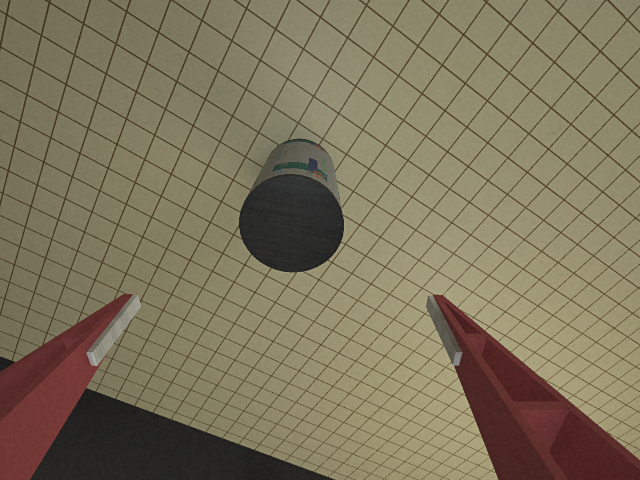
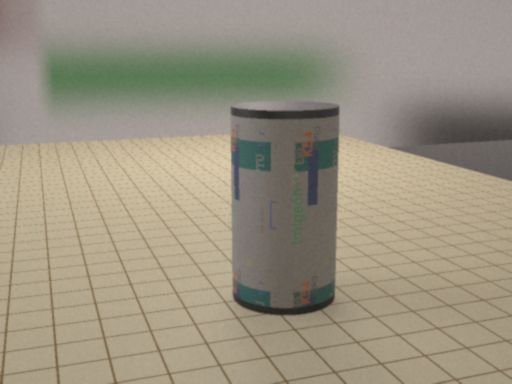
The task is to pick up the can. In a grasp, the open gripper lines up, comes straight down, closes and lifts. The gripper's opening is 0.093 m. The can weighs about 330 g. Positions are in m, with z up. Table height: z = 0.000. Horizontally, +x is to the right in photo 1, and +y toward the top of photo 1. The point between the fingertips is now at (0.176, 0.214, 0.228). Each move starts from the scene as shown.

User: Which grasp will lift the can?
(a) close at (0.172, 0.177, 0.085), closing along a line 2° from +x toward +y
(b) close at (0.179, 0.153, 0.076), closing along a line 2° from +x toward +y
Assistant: (a)

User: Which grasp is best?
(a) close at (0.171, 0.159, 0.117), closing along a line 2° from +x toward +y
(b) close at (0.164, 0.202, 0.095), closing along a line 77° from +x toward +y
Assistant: (b)

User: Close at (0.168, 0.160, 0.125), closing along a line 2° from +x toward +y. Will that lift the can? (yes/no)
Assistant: no
